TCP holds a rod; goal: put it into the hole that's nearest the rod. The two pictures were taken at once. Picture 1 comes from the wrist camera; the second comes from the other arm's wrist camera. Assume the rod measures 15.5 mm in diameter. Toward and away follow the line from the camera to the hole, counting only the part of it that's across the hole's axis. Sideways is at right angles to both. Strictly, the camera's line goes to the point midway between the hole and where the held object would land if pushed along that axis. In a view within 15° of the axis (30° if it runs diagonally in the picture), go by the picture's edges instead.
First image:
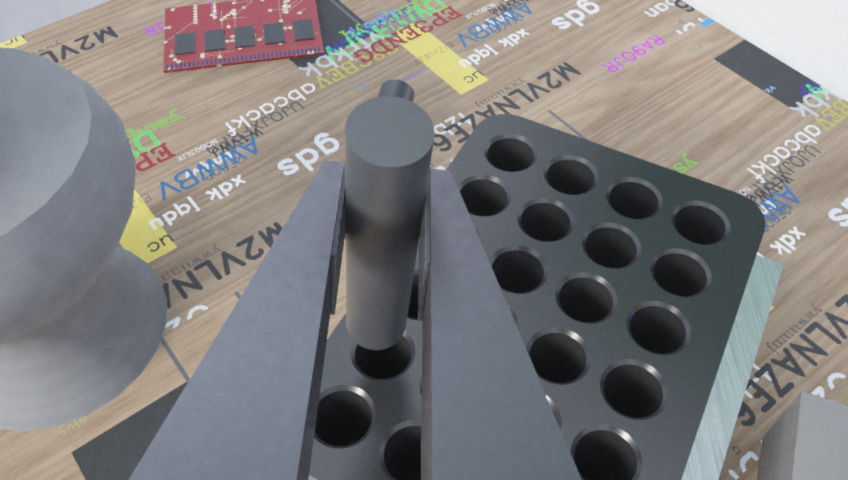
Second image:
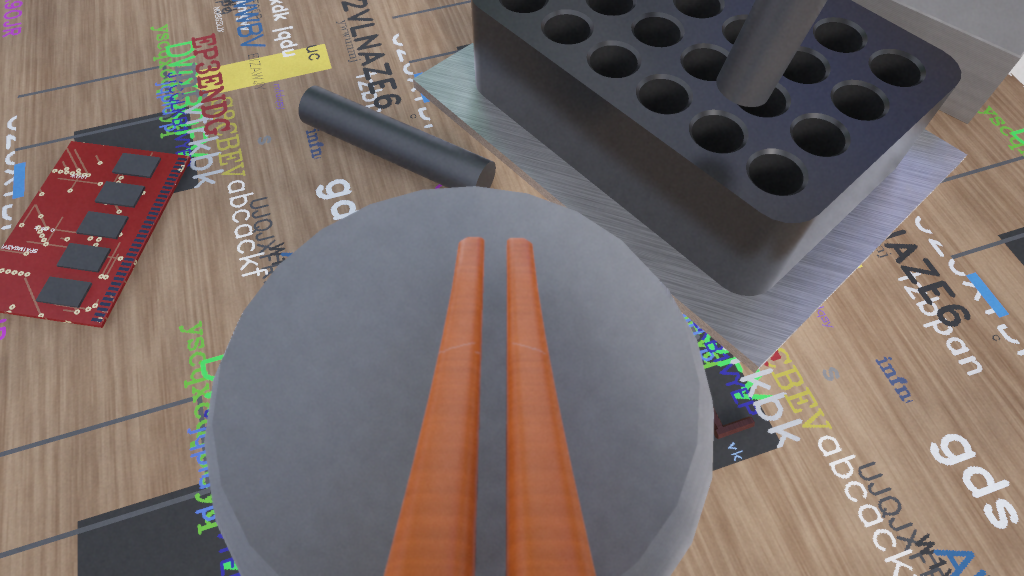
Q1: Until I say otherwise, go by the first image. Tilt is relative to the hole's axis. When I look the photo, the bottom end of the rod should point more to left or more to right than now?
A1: right
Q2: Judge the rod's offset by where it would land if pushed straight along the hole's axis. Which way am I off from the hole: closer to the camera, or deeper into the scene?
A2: Closer to the camera.
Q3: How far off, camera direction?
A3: 1.9 mm too close to the camera.
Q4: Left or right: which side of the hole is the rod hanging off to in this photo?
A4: left
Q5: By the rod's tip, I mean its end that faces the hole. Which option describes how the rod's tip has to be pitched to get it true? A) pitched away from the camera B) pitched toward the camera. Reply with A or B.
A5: B
